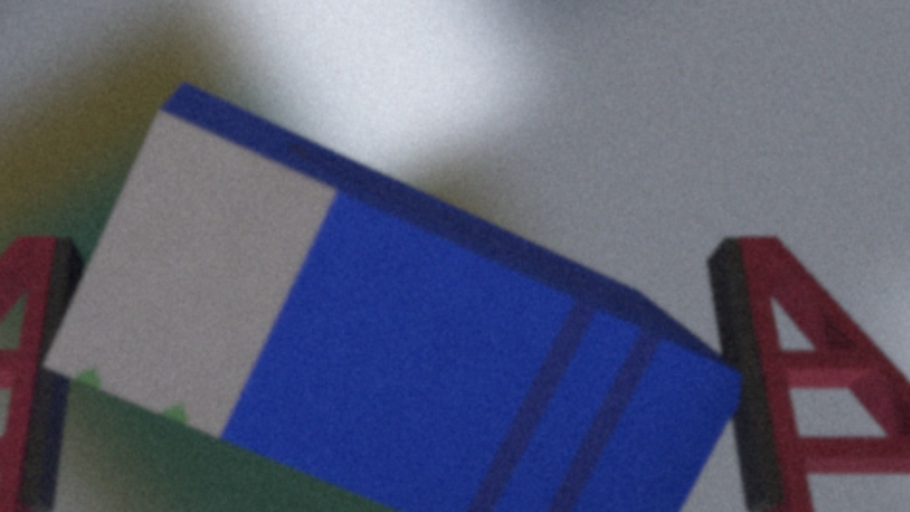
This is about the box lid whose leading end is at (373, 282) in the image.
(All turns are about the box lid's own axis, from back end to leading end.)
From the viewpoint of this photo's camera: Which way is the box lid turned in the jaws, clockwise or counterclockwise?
clockwise

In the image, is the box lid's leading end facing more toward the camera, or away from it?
away

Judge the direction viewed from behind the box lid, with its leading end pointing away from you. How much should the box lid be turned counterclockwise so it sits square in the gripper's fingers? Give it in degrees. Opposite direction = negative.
25

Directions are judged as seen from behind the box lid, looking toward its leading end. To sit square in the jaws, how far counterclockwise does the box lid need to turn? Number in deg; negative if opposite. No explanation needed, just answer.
25
